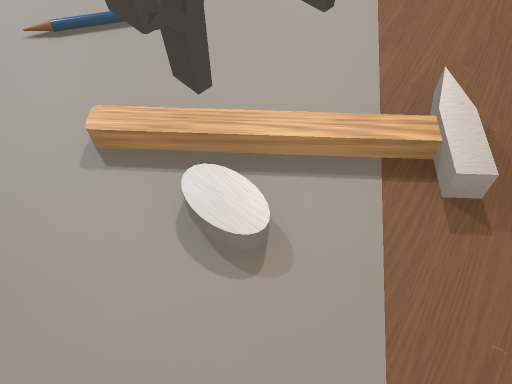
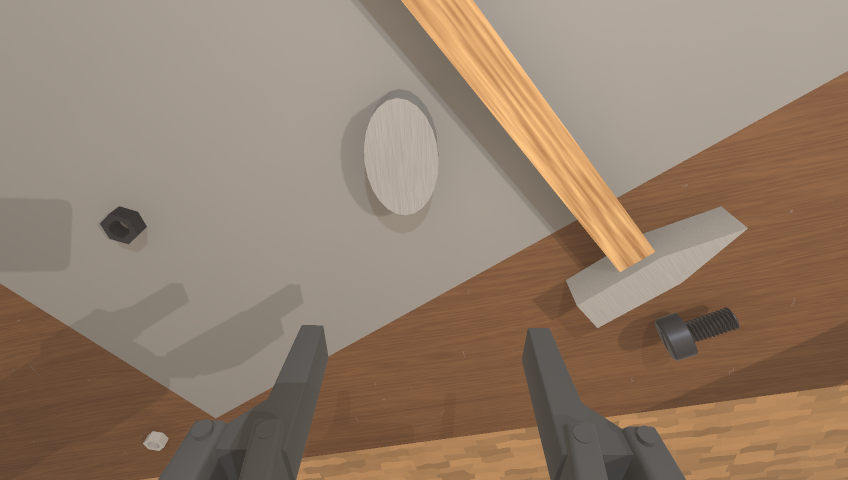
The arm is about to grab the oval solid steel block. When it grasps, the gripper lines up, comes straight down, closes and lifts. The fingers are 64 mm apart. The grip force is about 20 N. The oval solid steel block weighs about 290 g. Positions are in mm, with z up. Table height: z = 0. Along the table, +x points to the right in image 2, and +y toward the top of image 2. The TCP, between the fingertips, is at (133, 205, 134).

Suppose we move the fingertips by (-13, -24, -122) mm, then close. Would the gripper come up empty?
Yes.

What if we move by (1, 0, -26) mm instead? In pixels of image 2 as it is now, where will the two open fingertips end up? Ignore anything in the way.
(343, 290) and (514, 293)

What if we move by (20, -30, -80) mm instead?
(402, 268) and (526, 269)

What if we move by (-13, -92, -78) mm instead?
(349, 353) and (457, 355)

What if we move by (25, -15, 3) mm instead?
(403, 382) and (593, 384)
